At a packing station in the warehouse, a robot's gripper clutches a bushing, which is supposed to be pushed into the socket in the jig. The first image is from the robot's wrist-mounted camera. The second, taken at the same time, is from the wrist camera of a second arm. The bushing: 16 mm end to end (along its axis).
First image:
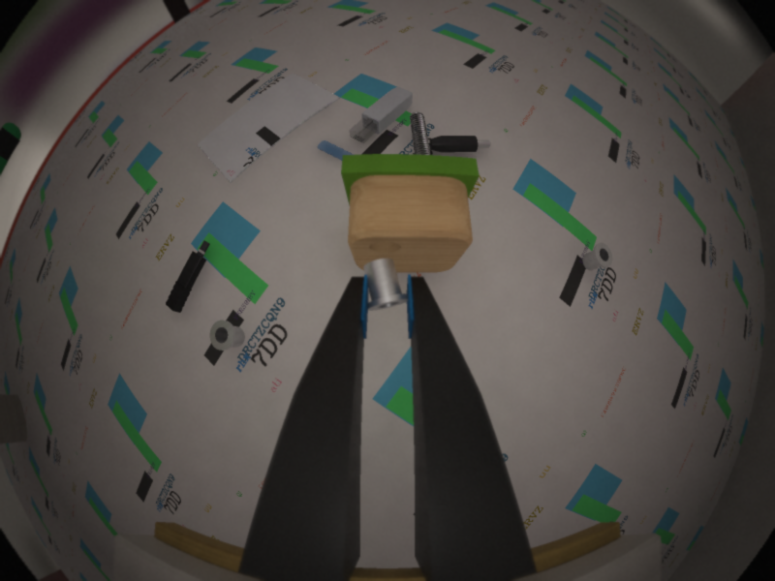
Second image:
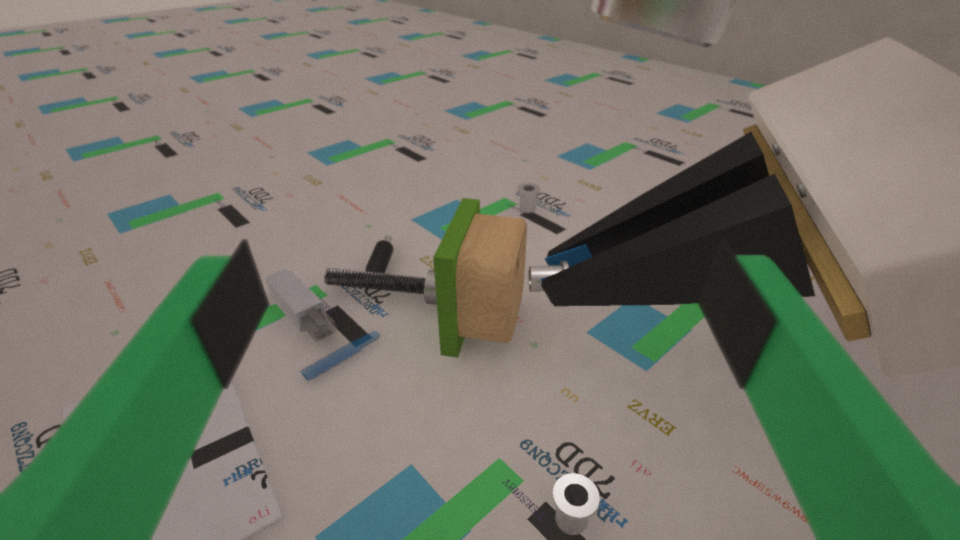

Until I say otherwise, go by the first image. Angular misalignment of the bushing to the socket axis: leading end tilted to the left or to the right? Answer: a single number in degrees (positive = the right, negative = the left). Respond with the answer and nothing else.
-14
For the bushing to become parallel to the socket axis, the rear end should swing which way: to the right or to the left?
Left
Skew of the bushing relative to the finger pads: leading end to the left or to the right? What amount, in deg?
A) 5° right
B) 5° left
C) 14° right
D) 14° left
D
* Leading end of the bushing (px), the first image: [378, 264]
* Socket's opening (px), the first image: [385, 247]
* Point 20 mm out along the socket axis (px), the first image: [385, 298]
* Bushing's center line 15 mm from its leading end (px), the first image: [387, 301]
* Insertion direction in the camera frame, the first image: [0.00, -0.98, 0.20]
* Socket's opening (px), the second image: [516, 271]
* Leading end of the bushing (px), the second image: [529, 278]
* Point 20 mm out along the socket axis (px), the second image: [561, 276]
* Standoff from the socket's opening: 0.0064 m
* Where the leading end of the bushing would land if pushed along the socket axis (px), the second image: [516, 277]
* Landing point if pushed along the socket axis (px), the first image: [378, 248]
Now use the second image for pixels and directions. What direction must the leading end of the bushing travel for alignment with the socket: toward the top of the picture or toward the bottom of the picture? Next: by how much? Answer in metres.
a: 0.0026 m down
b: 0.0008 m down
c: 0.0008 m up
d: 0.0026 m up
d
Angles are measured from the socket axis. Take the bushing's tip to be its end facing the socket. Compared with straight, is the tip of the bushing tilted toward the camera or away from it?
The tip is tilted 11° toward the camera.
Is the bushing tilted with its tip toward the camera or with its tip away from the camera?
It's tilted 11° with its tip toward the camera.
